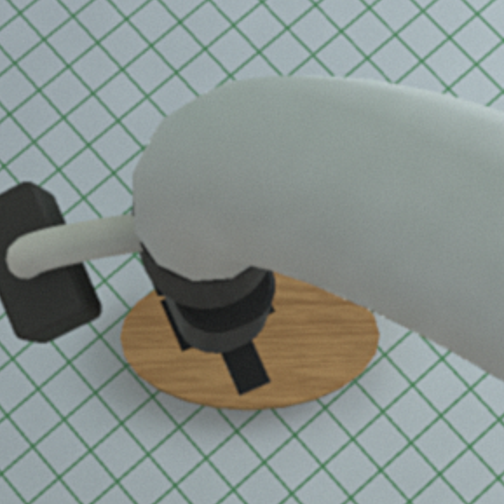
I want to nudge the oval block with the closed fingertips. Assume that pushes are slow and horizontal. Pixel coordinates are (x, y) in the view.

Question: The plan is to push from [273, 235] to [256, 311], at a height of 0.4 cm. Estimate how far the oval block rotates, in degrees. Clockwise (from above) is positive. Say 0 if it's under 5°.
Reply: 0
